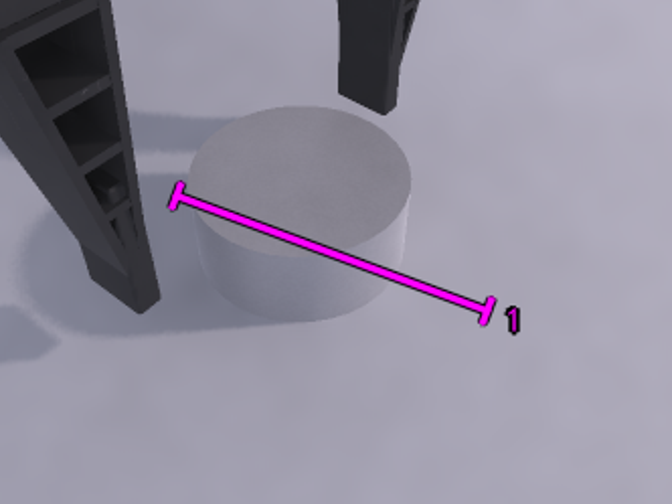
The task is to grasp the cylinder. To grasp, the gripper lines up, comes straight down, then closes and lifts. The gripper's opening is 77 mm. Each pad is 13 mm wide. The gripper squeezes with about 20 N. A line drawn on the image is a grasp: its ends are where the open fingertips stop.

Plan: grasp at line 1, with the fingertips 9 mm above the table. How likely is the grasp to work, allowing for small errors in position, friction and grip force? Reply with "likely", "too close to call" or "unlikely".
likely
